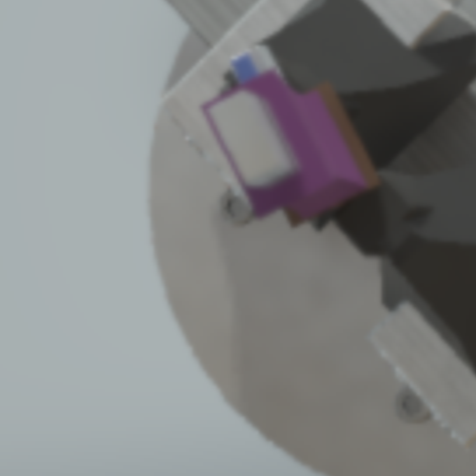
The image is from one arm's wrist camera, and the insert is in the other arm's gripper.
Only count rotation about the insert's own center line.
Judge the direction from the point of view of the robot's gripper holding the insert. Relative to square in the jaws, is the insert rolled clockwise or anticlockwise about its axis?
anticlockwise
